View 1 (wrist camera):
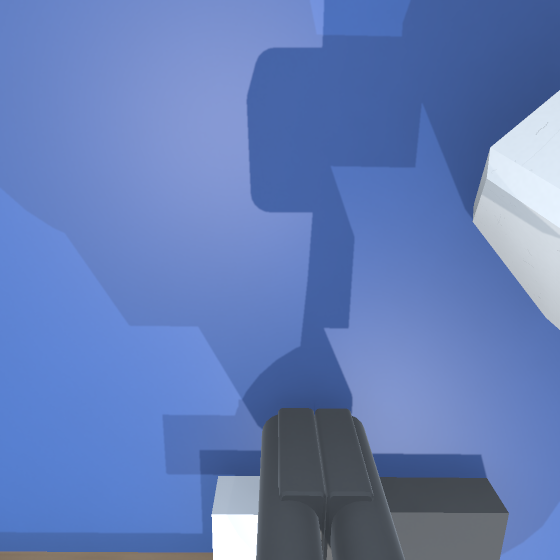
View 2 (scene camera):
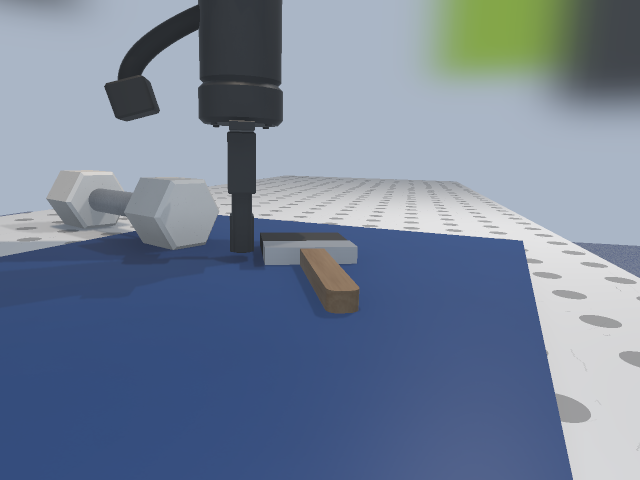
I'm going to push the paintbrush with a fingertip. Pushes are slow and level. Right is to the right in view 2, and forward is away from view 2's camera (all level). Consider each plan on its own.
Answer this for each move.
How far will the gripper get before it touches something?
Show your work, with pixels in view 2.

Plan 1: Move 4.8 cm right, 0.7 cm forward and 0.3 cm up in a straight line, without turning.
Path of the gripper's tip: [242, 249] to [304, 245]
Height above the table: 0.7 cm to 1.0 cm
After 0.7 cm, a finger hits the paintbrush at [263, 241].
Answer: About 0.7 cm

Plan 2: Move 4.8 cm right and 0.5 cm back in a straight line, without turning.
Path of the gripper's tip: [242, 249] to [304, 252]
Height above the table: 0.7 cm to 0.7 cm
After 0.9 cm, a finger hits the paintbrush at [264, 242].
Answer: About 0.9 cm

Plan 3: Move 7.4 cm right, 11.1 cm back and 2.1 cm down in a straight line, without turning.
Path of the gripper's tip: [242, 249] to [343, 331]
Height above the table: 0.7 cm to -1.4 cm
After 1.9 cm, a finger hits the paintbrush at [264, 246].
Answer: About 1.9 cm
